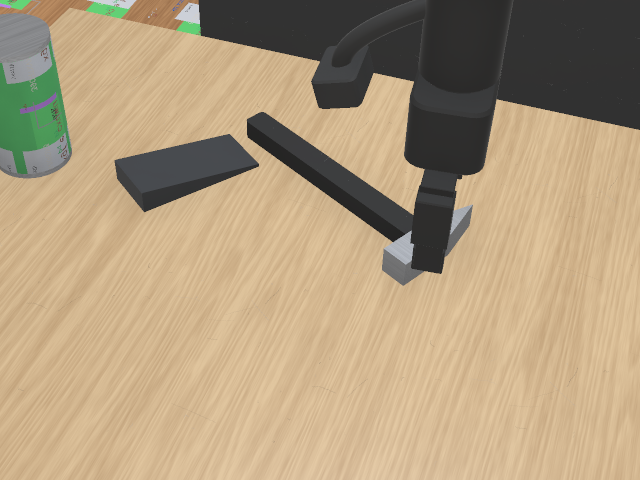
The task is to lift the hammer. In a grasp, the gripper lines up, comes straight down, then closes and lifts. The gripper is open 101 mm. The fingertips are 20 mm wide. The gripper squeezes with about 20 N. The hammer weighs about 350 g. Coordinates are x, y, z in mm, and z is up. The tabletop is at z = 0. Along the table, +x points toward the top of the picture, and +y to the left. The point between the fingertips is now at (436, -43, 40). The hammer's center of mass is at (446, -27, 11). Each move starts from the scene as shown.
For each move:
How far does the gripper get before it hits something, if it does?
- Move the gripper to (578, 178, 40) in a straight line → All the way
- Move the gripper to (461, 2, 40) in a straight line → All the way
